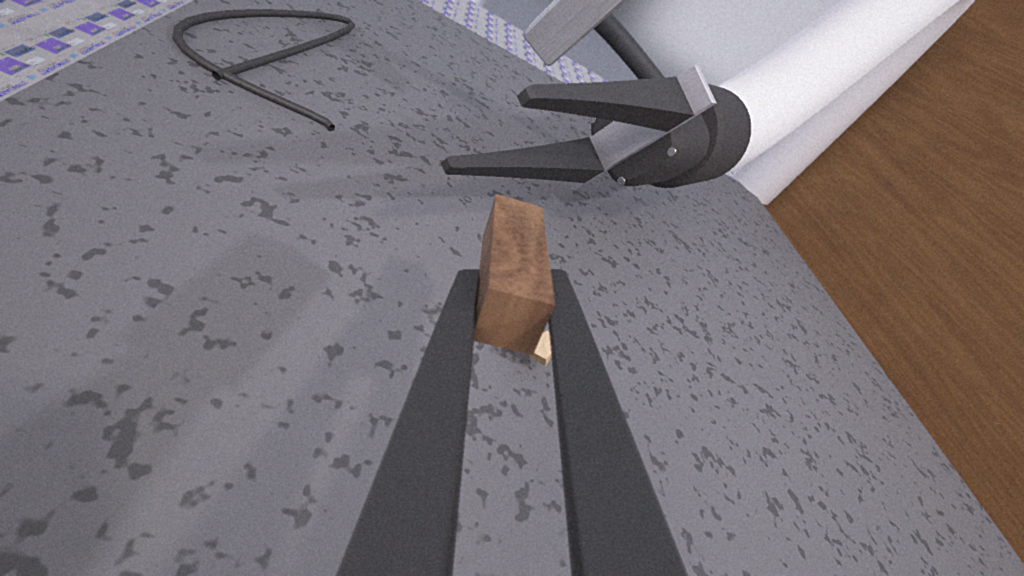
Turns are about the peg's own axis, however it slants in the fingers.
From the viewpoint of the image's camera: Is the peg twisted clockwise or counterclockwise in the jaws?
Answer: clockwise
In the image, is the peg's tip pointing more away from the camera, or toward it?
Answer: away
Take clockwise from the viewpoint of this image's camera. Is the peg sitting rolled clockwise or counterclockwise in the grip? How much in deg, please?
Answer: clockwise, 17 degrees
